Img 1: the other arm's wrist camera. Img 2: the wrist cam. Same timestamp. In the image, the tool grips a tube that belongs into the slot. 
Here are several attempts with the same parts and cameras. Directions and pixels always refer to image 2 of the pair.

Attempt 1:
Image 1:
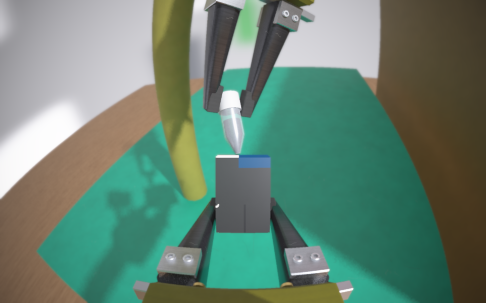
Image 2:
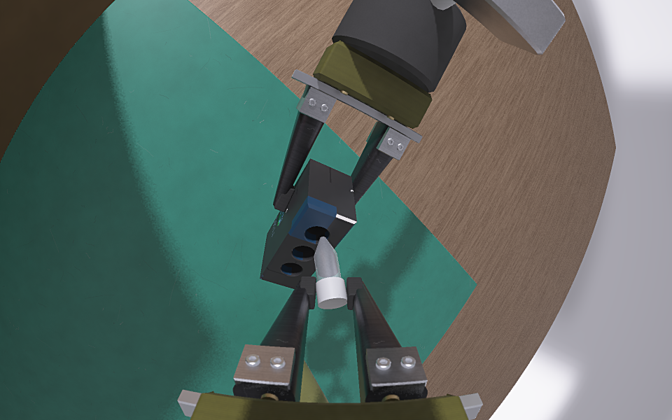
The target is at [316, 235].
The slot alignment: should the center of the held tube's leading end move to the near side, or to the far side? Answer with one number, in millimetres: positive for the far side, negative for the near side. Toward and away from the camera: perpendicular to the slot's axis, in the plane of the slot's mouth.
-1.1

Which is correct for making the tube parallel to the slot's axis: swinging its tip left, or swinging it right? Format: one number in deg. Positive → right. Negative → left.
7
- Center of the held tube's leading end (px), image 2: [322, 238]
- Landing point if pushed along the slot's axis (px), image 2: [322, 236]
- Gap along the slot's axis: 1.1 mm

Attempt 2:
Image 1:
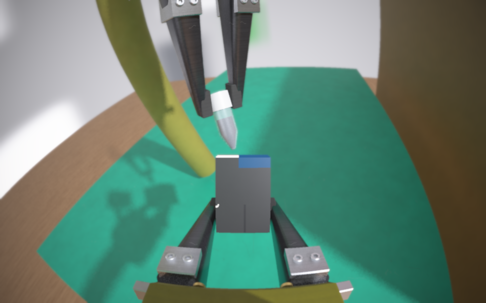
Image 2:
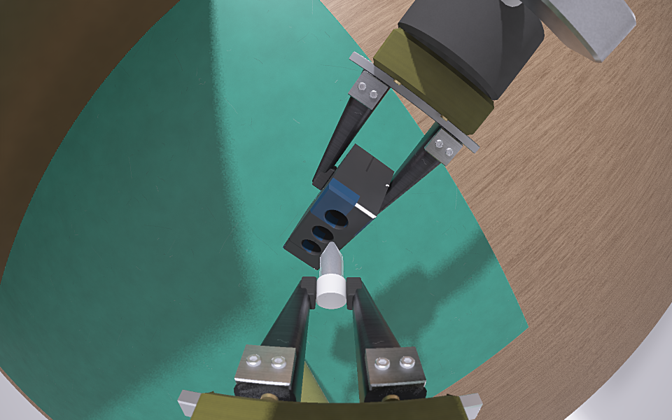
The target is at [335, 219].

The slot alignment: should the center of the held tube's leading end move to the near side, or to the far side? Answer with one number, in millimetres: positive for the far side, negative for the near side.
-15.1

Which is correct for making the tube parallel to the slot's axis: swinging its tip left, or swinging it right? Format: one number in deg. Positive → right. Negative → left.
19
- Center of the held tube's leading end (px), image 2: [331, 243]
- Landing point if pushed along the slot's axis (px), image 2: [335, 237]
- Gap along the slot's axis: 5.3 mm

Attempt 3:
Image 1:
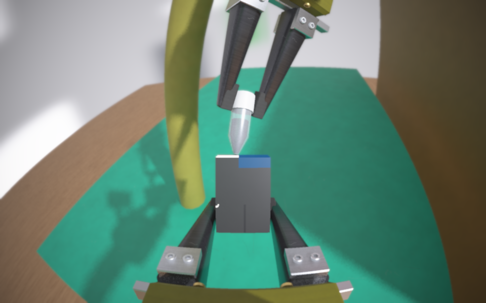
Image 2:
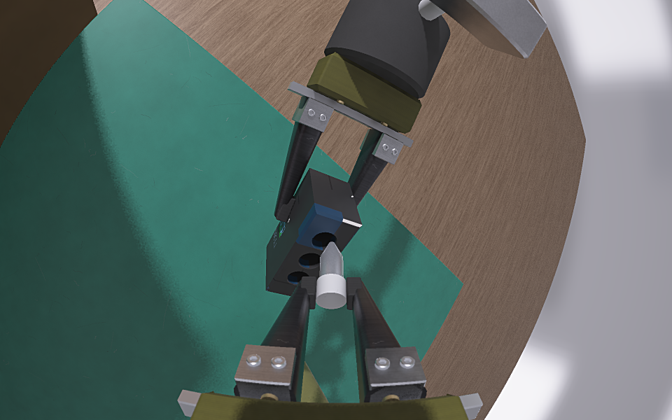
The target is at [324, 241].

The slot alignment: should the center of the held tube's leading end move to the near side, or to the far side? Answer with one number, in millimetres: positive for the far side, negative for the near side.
-2.1

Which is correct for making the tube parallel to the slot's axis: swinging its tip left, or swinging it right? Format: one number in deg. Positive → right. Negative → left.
-8
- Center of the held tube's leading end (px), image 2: [331, 243]
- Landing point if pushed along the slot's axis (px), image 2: [331, 242]
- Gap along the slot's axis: 0.7 mm

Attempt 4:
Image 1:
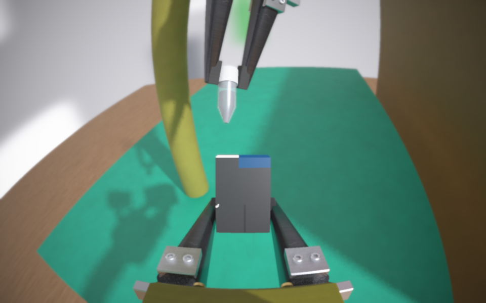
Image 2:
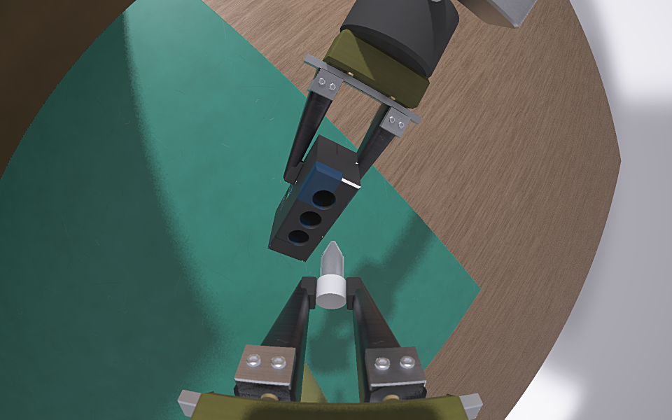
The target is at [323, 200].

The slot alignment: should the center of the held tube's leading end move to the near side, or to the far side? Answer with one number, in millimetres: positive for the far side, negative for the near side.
-14.0

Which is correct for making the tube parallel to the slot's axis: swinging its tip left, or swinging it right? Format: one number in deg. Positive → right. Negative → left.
-1
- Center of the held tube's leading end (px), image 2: [333, 242]
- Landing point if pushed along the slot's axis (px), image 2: [333, 217]
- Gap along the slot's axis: 23.3 mm
